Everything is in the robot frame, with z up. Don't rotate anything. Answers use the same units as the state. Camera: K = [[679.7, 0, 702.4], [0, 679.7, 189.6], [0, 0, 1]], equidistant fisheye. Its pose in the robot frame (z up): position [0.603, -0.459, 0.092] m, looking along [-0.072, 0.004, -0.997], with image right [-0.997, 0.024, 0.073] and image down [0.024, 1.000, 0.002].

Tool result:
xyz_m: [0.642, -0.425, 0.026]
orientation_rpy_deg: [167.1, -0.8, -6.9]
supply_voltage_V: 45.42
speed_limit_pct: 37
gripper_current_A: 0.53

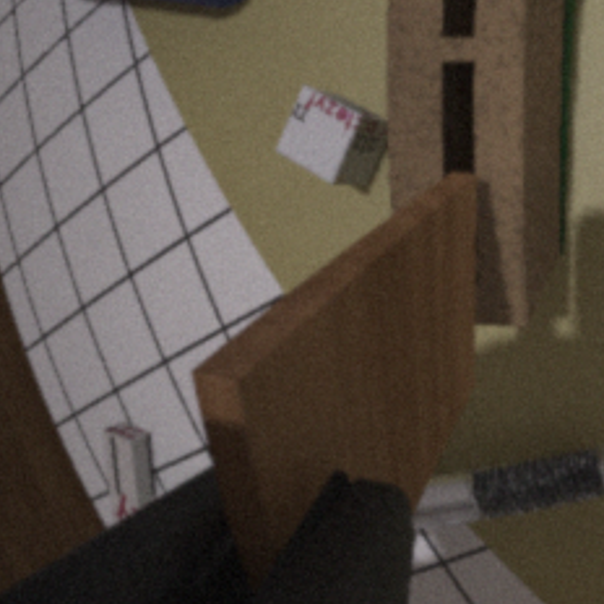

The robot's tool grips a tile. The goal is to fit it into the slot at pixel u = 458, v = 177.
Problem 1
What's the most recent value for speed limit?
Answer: 37%
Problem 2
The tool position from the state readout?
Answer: [0.642, -0.425, 0.026]
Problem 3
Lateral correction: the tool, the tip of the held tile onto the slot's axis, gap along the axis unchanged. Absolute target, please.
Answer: [0.643, -0.444, 0.030]
